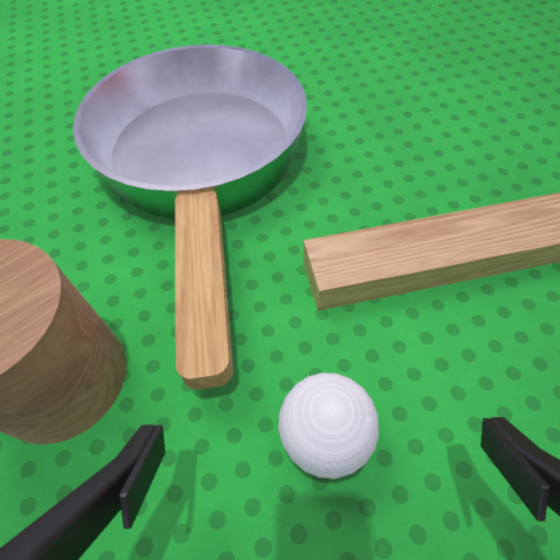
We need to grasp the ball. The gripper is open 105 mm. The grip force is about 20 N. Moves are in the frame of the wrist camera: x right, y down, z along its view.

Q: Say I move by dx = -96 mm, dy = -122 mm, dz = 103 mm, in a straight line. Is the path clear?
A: No.
